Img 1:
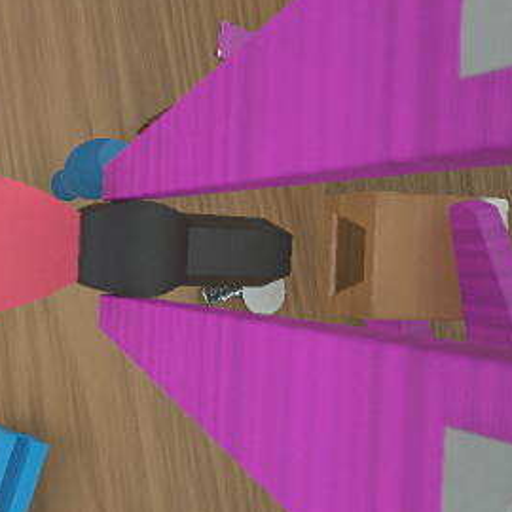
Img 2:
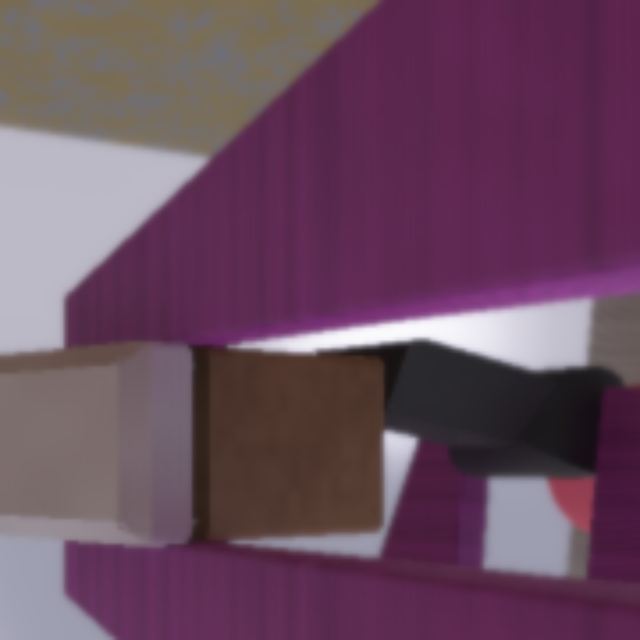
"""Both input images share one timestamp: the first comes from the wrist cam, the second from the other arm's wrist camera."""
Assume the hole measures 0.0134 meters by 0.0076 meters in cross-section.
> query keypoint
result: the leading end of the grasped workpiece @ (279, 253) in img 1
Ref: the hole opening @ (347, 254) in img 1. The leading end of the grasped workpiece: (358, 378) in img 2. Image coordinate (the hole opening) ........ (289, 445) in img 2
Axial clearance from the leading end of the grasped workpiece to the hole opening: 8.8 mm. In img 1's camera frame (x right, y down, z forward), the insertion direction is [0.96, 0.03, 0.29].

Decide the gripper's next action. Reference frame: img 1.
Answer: Swing the grasped workpiece's tail end 7 deg to the far side, pivoting on its tip. Shift the grasped workpiece 6 mm to the near side. Then push it straight in.
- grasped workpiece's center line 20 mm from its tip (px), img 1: (177, 250)
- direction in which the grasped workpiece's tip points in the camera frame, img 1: [0.91, 0.03, 0.41]
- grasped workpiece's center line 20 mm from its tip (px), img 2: (487, 411)
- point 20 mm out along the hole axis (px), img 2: (432, 446)
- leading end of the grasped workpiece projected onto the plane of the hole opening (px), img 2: (292, 374)
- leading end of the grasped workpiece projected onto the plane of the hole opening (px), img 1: (325, 255)
